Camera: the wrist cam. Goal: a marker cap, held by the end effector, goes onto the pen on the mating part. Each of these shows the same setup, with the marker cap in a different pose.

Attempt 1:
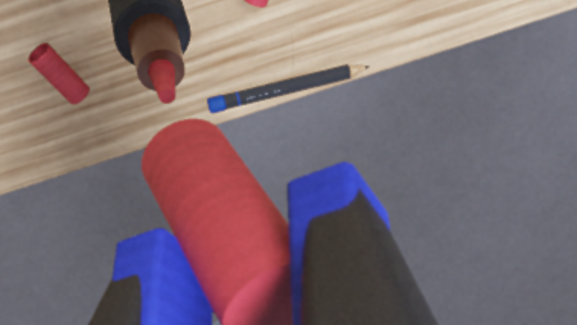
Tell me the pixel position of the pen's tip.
[167, 96]
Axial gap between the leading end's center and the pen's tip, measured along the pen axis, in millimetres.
13 mm

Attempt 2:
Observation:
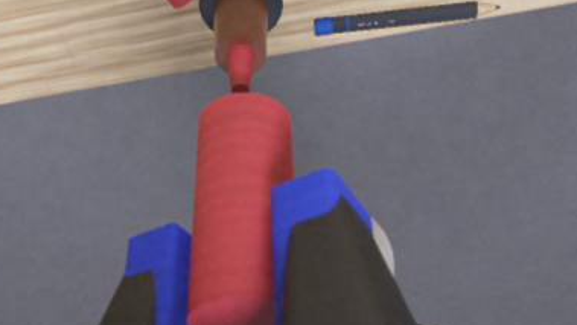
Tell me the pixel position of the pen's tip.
[240, 90]
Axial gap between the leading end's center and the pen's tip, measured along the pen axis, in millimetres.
6 mm

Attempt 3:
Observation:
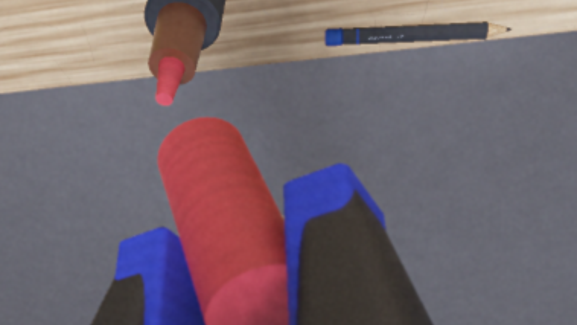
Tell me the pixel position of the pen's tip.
[164, 99]
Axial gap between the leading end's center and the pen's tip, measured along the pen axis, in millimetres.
12 mm

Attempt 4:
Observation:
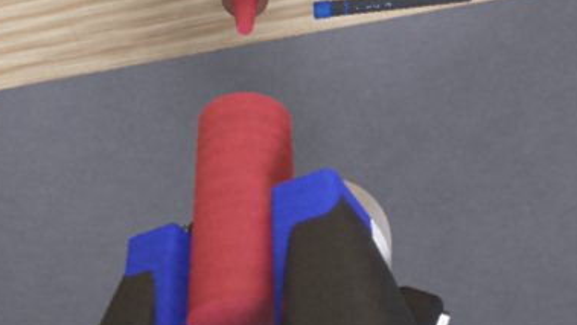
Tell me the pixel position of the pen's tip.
[244, 28]
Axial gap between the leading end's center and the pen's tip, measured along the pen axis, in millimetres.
22 mm
